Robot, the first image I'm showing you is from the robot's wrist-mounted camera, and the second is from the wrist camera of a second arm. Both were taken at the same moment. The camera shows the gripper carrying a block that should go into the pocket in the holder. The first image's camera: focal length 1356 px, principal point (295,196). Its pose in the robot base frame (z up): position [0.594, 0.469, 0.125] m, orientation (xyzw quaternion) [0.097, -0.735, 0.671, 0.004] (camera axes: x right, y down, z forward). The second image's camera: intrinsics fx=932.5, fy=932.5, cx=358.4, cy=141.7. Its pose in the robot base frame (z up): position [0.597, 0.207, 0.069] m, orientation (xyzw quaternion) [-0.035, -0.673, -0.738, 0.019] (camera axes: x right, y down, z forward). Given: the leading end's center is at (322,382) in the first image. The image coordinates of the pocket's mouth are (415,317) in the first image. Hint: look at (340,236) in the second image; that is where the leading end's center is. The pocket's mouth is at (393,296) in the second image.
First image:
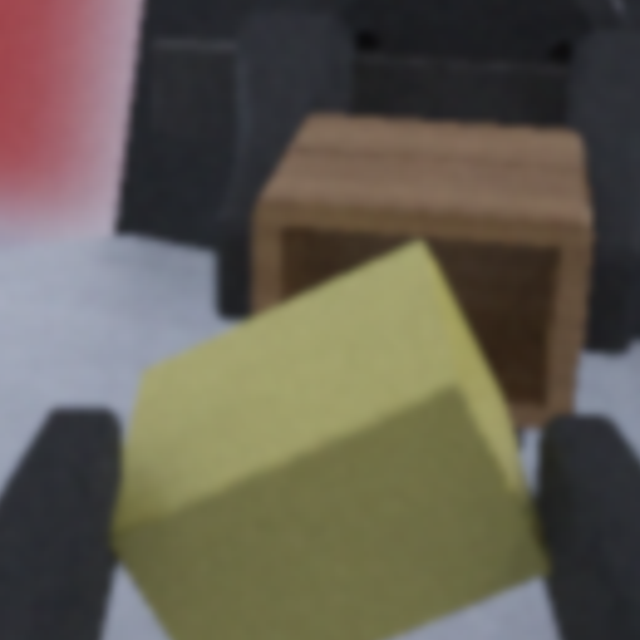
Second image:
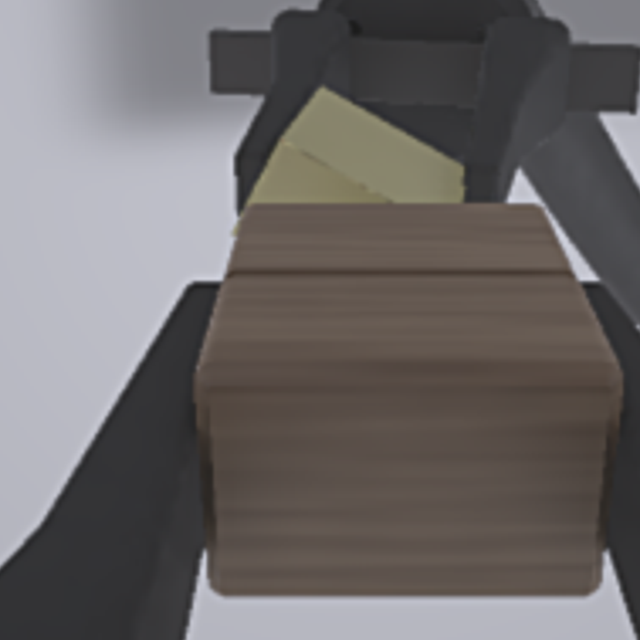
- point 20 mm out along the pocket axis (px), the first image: (397,399)

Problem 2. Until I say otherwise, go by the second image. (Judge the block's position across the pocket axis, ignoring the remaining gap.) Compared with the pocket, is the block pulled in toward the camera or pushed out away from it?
Pushed out

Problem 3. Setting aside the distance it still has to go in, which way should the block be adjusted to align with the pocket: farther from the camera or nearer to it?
Nearer
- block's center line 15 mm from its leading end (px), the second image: (357,198)
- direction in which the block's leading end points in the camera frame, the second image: [-0.17, 0.32, -0.93]

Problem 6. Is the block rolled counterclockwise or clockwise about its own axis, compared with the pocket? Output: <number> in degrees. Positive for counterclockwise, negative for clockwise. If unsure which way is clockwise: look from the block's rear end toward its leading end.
28
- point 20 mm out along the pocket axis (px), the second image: (388,229)
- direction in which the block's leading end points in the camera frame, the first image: [0.00, -0.32, 0.95]

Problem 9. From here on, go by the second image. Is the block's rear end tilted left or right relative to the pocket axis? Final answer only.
right

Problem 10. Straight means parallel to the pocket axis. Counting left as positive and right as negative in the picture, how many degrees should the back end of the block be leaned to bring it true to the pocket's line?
10°
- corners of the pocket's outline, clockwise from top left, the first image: (281,225), (561,246), (547,408), (278,382)
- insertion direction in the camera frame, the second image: [0.00, 0.33, -0.94]

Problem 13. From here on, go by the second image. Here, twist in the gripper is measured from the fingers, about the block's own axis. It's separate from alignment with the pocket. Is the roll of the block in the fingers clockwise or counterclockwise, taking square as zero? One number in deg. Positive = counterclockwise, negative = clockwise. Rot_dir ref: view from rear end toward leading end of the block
28
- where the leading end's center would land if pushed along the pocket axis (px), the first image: (353,290)
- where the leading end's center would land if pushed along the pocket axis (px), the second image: (336,314)
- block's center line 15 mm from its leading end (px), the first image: (326,463)

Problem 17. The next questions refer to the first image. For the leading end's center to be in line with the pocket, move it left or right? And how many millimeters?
7 mm right
